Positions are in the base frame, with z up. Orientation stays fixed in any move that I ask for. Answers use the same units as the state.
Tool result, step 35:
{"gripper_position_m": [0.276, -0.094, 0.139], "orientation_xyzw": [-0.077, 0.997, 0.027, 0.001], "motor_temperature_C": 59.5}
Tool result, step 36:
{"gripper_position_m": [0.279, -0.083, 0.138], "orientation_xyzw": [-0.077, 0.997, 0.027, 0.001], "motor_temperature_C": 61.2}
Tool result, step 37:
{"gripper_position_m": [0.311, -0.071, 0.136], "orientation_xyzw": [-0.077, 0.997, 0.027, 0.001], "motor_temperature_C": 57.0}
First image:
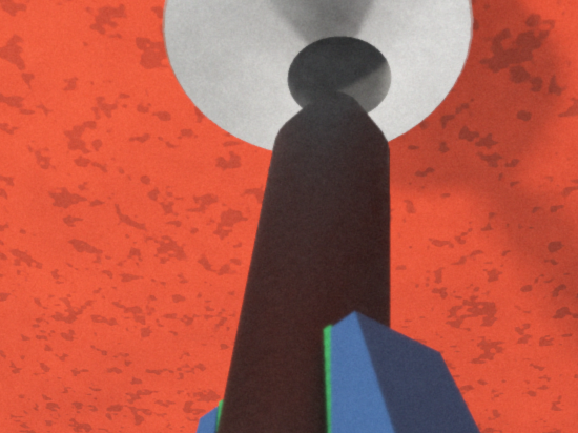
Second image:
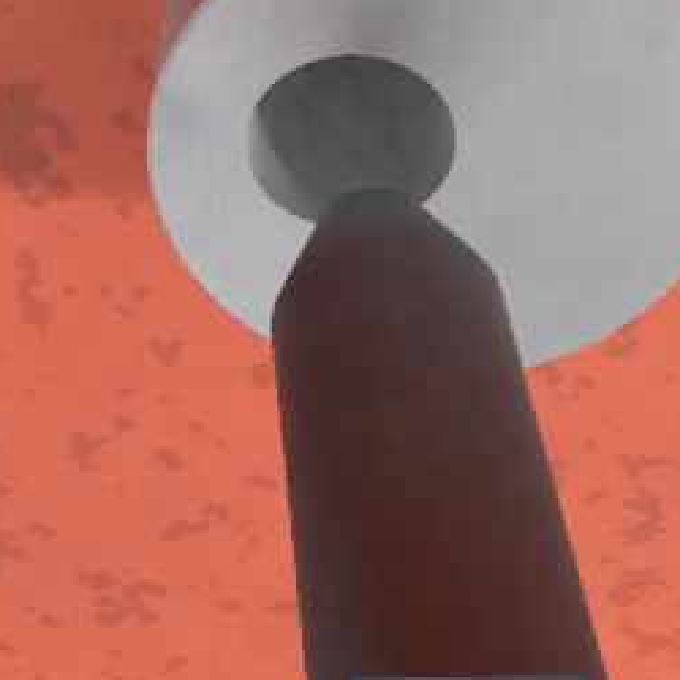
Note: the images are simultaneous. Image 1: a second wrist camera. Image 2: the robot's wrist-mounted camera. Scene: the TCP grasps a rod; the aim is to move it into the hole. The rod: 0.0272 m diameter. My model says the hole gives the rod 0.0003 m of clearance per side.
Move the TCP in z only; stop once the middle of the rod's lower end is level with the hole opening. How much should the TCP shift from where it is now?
[0.000, 0.000, -0.018]

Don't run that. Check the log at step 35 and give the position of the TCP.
[0.276, -0.094, 0.139]
